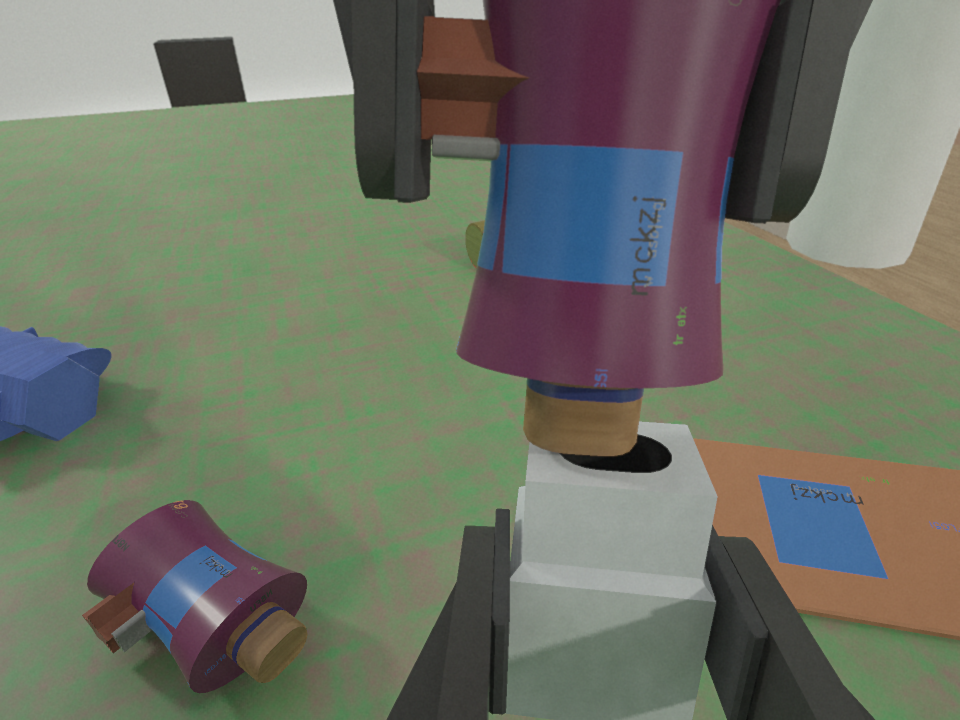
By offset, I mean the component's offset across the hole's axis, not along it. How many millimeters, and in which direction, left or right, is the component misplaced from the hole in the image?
4 mm, left

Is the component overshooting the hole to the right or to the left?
left

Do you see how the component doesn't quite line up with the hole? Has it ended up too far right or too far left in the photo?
It's ended up too far left.

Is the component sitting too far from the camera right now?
No

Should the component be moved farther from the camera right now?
Yes

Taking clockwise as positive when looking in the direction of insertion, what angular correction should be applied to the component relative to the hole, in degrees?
5°

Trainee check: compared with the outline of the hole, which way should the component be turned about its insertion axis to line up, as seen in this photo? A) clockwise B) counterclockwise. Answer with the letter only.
A

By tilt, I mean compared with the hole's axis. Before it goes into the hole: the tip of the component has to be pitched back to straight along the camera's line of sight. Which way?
Away from the lens

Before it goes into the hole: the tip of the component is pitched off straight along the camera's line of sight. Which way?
Toward the lens
